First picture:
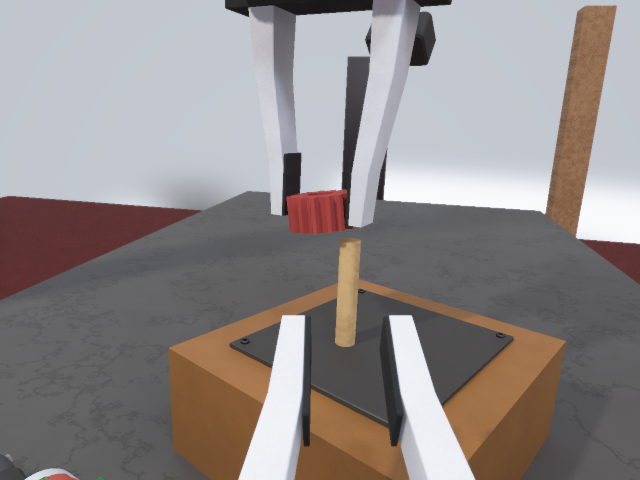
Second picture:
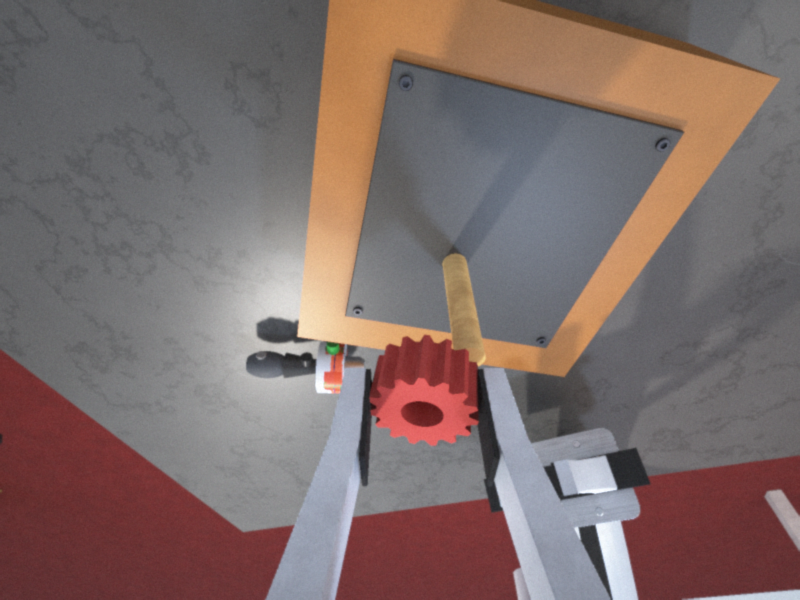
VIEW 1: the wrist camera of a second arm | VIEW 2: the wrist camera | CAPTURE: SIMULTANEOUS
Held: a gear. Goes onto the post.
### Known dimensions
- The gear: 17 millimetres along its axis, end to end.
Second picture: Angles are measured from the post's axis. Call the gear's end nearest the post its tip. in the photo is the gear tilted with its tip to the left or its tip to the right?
right
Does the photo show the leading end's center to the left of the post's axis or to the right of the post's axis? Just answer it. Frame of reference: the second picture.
Left
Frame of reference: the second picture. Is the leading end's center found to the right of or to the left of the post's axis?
Left
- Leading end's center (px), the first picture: [323, 227]
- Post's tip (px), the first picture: [350, 240]
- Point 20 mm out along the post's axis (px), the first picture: [352, 200]
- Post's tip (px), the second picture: [470, 358]
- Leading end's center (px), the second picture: [427, 370]
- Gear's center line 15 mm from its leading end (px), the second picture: [422, 408]
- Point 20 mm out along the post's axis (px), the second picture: [478, 408]
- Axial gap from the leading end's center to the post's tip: 0.45 cm
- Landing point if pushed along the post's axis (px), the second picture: [426, 360]
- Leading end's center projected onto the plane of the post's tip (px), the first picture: [323, 236]
